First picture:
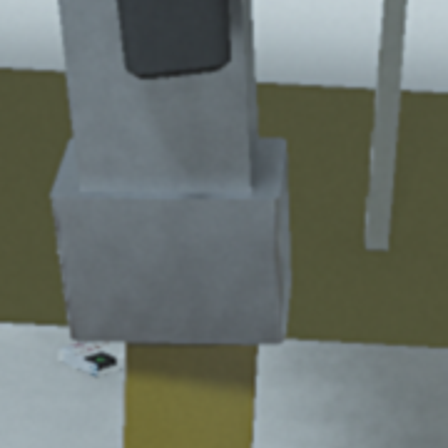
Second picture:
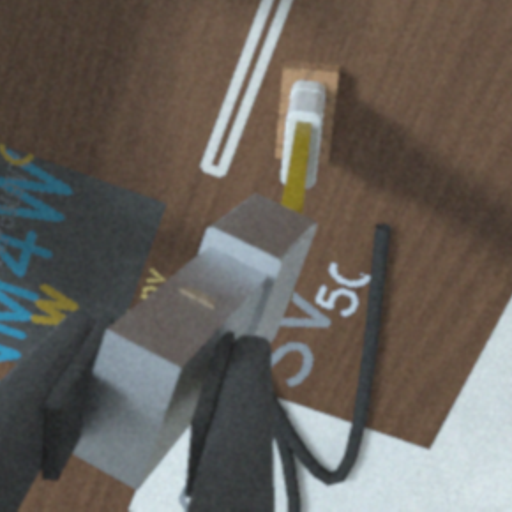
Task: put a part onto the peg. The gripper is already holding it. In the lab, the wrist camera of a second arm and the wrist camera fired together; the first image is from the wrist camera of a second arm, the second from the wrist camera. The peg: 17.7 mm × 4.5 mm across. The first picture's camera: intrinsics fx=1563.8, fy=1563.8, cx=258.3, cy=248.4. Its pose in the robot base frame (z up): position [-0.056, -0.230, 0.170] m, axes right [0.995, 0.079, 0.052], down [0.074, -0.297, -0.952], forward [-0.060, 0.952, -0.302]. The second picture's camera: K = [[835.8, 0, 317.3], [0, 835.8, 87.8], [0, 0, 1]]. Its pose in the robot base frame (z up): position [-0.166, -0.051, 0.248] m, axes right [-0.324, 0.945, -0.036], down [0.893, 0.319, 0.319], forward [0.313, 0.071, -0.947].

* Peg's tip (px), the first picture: (191, 340)
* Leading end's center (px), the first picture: (182, 310)
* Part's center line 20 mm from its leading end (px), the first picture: (172, 180)
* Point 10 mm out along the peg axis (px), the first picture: (194, 270)
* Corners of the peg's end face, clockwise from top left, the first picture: (125, 334), (253, 334), (258, 346), (127, 347)
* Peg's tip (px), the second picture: (285, 261)
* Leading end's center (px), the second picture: (264, 266)
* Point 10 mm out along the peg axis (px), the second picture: (281, 288)
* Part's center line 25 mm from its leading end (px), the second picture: (213, 317)
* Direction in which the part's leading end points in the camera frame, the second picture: [0.29, -0.15, 0.95]
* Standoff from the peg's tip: 0.58 cm
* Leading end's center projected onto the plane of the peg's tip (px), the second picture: (266, 252)
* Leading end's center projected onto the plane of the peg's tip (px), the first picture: (181, 351)
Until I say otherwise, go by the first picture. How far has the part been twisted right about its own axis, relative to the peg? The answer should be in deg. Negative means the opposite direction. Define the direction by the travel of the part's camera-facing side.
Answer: -13
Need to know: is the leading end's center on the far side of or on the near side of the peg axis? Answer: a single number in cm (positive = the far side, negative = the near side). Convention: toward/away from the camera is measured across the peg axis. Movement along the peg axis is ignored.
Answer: -0.43
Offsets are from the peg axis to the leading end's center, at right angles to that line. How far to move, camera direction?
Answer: 4.3 mm away from the camera.
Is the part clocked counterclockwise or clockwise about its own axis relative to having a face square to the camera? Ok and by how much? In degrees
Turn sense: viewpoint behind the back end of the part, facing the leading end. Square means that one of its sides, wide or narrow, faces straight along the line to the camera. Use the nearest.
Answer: 9° clockwise
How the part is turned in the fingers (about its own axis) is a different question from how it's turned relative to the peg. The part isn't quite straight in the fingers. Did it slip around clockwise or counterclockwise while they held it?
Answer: It slipped around clockwise, 14 degrees.
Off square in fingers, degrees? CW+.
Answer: +14°
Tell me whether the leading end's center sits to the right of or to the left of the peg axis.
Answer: Left
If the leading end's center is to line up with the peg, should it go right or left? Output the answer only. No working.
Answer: Right
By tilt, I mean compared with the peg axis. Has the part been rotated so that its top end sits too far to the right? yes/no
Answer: no
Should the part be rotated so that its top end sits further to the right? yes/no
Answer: yes
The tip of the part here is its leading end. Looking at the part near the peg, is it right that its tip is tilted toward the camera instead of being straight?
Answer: No
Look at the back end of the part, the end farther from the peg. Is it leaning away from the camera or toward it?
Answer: Toward it
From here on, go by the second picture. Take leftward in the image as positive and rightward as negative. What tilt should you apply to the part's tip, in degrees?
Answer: 16°
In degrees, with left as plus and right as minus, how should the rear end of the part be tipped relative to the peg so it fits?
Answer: -16°
